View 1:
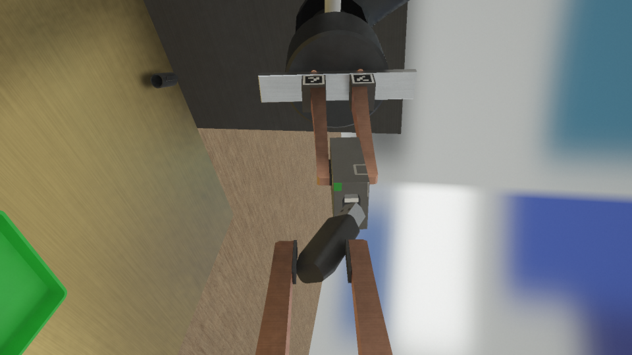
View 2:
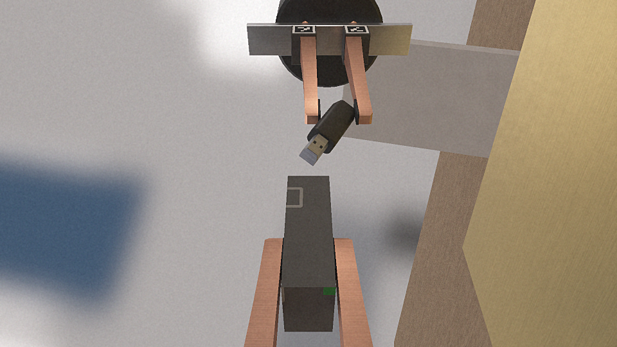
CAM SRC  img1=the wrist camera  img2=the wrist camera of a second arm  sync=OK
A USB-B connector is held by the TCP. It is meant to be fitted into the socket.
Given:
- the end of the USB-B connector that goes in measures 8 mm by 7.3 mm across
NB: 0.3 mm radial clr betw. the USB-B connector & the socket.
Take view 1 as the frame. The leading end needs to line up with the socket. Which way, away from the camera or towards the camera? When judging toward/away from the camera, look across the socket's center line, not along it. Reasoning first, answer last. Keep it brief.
View 1: leading end at [354, 210], socket at [351, 201]
View 2: leading end at [308, 156], socket at [308, 193]
Let g be the gap along the axis, d the offset away from view 1's camera, and s the offset to the right in view 1
s ≈ 0.5 mm
In view 1 it looks 4.1 mm out along the axis: 0.55 g + 0.84 d = 4.1
In view 2 it looks 16.1 mm out along the axis: 0.69 g - 0.72 d + 0.1 s = 16.1
Solving: g = 16.8 mm, d = -6.1 mm
Final answer: away
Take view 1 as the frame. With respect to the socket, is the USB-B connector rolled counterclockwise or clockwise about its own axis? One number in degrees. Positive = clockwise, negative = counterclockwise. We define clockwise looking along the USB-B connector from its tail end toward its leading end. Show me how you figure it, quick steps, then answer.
Across its leading end, its midline runs from [350, 203] to [357, 217]
Matched to the socket, that would run from [354, 203] to [354, 217]
So it's rolled about 27° counterclockwise
Final answer: -27
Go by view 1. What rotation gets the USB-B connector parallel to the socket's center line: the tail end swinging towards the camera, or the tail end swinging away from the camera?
away
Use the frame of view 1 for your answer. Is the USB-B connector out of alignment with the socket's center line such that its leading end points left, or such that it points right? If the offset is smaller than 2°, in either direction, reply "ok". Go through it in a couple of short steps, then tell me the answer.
Leading end at [354, 210]
30 mm back along its center line: [324, 251]
If it were straight, that would be at [361, 257]
The difference has a component of 35.7 px left
At about 2.77 px/mm, that's 35.7 / 2.77 = 12.9 mm
Its tail end leans asin(12.9 / 30) = 25° that way, so its leading end points right
Final answer: right
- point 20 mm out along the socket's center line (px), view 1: [355, 226]
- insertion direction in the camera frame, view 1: [0.00, -0.49, 0.87]
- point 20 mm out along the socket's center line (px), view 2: [308, 163]
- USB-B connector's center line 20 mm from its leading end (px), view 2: [327, 132]
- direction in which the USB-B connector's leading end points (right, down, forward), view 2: [-0.44, 0.60, -0.67]
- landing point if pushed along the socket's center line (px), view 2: [308, 182]
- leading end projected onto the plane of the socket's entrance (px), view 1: [351, 189]
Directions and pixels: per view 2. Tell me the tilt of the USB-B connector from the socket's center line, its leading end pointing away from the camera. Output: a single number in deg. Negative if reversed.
1
